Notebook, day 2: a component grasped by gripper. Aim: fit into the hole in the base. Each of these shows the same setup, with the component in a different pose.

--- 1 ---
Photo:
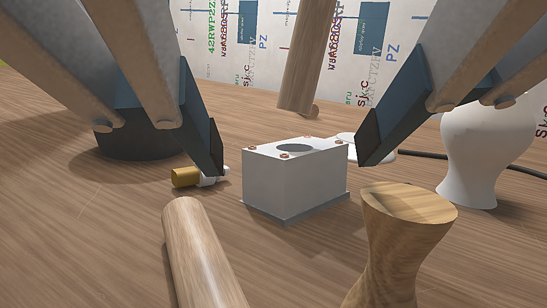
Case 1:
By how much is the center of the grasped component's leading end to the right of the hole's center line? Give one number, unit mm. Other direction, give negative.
-1.7

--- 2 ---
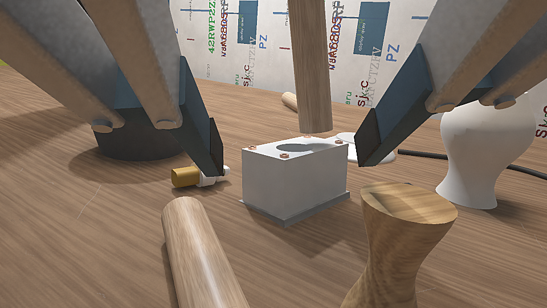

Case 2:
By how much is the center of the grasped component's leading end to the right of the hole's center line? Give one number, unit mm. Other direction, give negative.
15.7

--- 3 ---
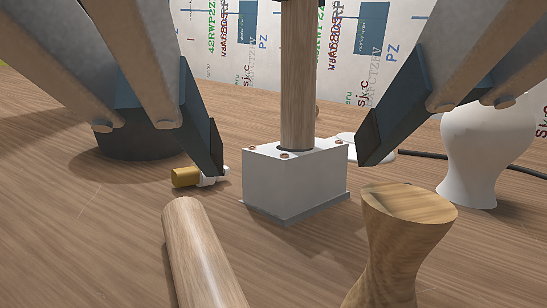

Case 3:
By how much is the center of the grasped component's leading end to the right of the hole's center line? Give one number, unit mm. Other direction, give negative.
2.0
